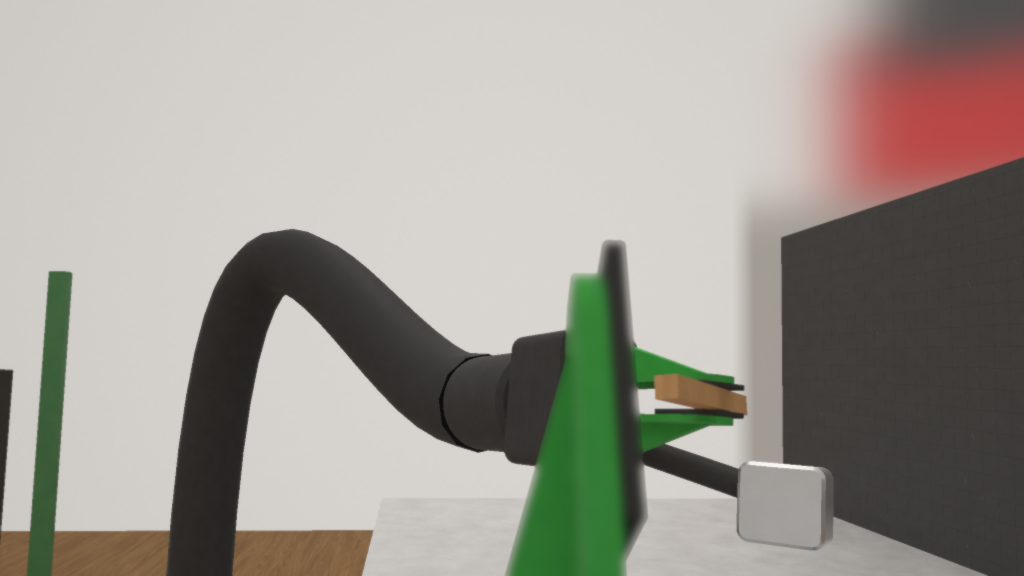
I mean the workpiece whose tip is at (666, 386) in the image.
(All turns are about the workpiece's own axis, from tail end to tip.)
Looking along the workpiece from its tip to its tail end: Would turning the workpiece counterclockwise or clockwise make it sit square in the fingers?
Clockwise
